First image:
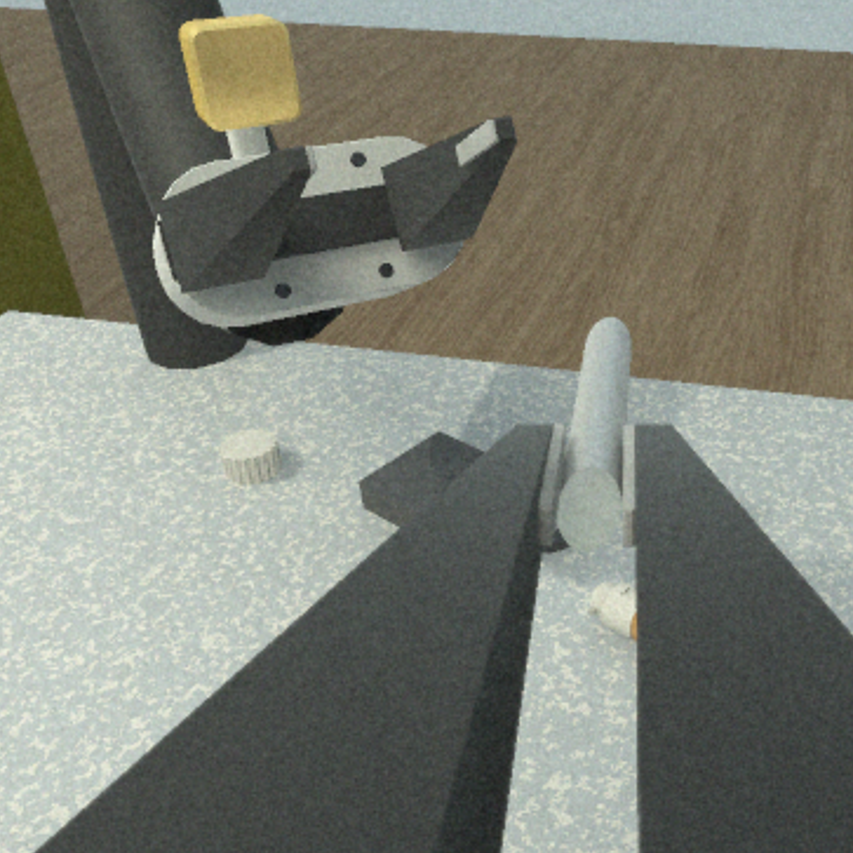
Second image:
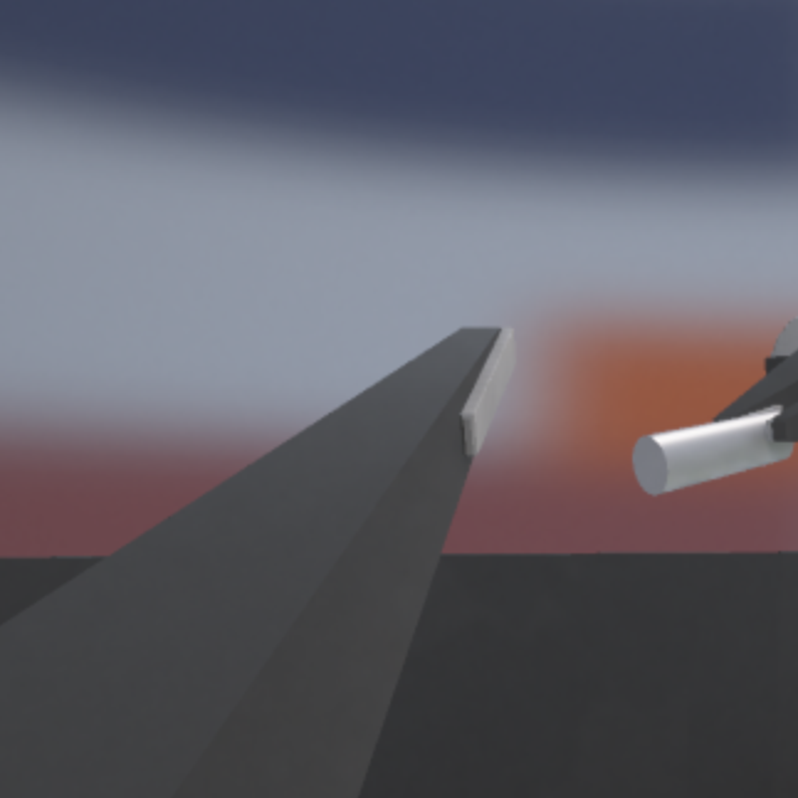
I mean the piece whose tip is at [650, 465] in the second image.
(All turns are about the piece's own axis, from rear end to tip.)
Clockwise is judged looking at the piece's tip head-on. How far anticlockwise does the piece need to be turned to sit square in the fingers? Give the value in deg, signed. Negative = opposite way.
-9

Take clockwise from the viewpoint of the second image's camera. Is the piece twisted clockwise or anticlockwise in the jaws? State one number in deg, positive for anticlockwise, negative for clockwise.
+9

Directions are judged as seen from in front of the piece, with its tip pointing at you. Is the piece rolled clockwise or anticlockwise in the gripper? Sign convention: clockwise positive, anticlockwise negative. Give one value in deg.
-9

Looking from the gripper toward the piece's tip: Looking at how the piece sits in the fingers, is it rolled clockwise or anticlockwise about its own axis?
clockwise
